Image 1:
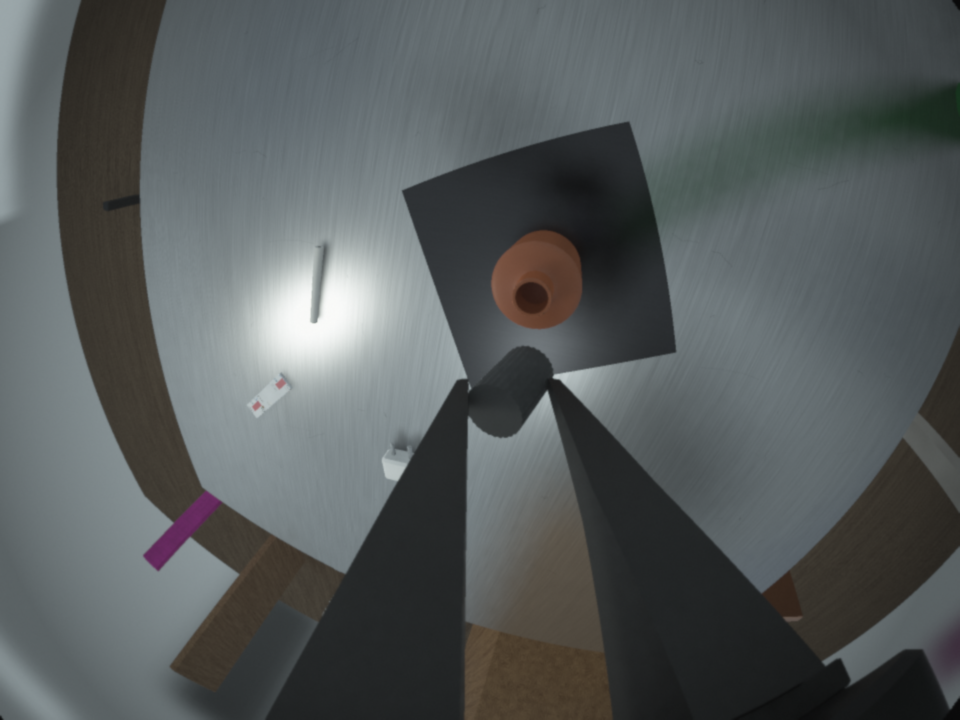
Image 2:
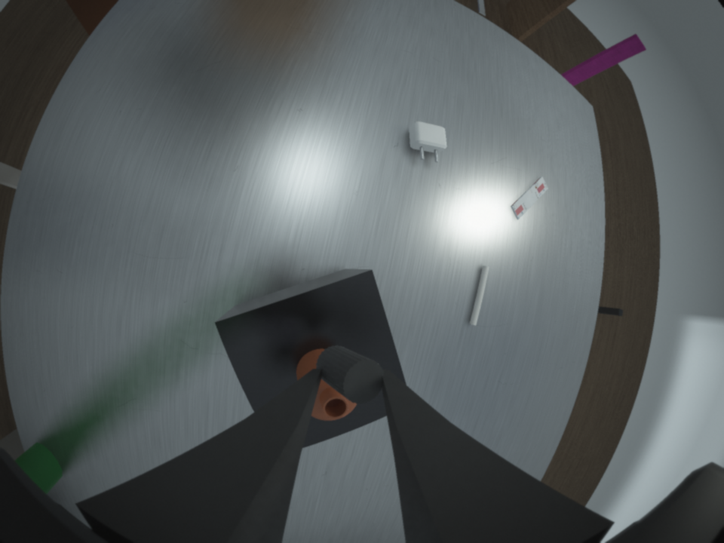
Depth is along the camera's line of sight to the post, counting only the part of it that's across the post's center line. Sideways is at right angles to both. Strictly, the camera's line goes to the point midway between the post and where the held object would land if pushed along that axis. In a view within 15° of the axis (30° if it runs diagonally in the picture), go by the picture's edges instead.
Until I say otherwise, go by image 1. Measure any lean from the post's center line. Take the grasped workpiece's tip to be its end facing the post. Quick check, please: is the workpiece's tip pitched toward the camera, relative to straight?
Yes
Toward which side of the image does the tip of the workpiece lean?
Right
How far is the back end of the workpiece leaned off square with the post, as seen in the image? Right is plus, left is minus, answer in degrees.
-14°
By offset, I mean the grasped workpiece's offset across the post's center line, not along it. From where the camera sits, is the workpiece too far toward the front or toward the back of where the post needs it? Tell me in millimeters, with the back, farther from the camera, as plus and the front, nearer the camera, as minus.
+26 mm
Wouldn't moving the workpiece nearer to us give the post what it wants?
Yes
